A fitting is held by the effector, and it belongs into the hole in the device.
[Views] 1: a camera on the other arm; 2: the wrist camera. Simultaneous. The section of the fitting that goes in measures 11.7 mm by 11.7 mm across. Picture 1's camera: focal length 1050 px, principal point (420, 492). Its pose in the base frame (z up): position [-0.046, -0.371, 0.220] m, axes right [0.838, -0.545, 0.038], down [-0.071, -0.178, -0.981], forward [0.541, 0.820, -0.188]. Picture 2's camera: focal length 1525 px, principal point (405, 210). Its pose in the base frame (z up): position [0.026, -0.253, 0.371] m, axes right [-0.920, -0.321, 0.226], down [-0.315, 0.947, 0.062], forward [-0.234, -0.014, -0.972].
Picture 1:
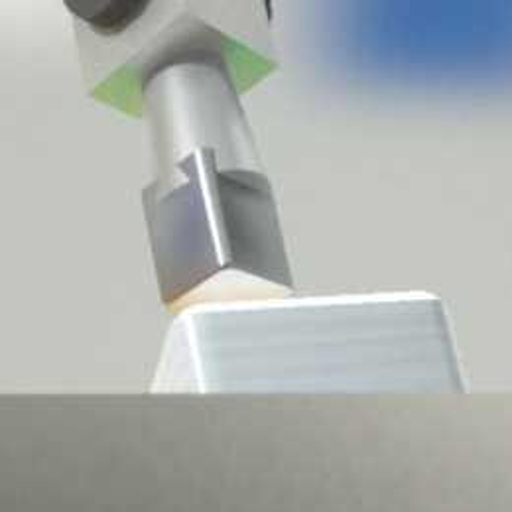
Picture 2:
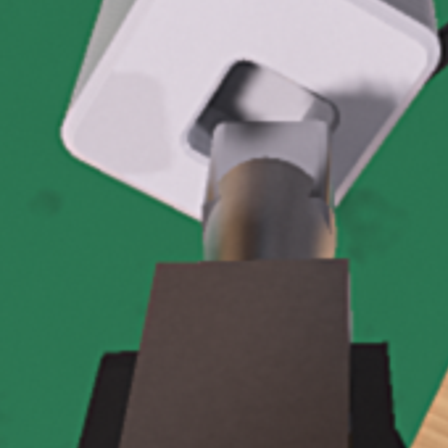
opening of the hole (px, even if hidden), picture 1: (256, 368)
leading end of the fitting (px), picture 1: (229, 300)
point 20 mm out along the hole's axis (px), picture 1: (223, 215)
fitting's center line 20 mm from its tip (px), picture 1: (198, 151)
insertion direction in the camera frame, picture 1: [0.23, 0.95, -0.23]
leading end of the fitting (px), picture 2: (275, 169)
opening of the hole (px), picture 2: (259, 129)
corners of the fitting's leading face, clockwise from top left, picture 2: (216, 122), (328, 119), (332, 215), (224, 217)
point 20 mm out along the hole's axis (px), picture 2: (251, 228)
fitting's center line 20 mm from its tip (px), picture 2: (265, 281)
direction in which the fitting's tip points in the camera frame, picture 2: [-0.03, -0.52, 0.85]
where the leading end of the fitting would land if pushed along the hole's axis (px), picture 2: (277, 130)
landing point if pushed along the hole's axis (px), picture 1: (243, 366)
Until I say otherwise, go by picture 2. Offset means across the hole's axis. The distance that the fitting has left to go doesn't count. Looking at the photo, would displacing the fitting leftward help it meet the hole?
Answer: Yes
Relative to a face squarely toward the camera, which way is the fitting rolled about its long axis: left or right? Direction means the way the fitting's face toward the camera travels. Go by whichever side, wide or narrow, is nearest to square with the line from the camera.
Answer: left
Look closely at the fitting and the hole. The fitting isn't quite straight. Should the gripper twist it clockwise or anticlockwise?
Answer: clockwise
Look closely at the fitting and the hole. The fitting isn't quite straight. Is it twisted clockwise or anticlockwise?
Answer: anticlockwise
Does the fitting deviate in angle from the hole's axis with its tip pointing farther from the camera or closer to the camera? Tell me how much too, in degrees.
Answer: 0.9° closer
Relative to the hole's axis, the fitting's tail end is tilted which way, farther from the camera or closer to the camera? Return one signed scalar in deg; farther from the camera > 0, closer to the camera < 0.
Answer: +0.9
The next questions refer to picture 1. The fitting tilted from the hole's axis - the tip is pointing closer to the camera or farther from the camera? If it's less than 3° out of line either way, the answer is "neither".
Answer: neither
